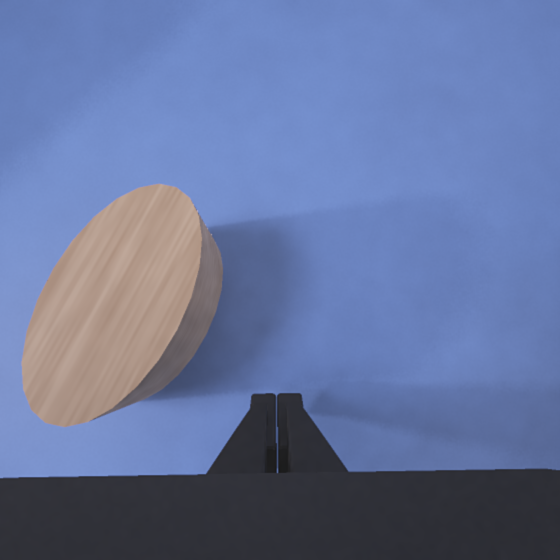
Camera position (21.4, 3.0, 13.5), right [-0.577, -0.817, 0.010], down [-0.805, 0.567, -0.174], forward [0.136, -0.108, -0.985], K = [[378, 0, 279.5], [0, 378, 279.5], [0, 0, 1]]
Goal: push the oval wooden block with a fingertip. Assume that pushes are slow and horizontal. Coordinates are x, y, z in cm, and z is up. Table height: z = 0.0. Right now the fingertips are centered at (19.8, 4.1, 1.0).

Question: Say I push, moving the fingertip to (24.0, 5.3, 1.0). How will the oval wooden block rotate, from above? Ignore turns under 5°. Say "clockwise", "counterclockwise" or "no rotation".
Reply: no rotation

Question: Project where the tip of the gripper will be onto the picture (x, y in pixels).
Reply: (173, 321)

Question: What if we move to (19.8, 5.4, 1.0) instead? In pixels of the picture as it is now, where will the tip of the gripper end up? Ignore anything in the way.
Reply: (243, 431)
